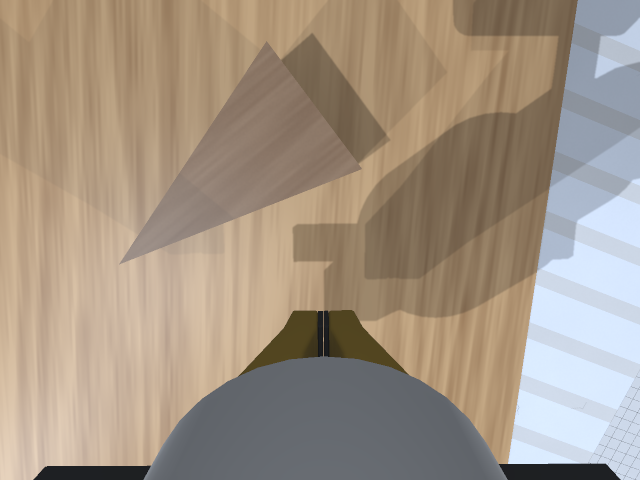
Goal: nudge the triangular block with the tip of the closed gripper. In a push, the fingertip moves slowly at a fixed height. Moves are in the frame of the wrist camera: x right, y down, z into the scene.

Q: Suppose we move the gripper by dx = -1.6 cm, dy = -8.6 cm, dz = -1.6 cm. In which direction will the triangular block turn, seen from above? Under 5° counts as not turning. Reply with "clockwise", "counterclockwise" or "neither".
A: counterclockwise

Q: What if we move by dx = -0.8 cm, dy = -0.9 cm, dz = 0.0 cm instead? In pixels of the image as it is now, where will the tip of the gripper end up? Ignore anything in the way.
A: (302, 315)

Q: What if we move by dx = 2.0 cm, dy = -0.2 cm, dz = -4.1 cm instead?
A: (394, 363)

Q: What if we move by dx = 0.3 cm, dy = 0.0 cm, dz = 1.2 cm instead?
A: (329, 333)

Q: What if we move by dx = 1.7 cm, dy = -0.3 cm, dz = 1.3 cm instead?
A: (364, 326)
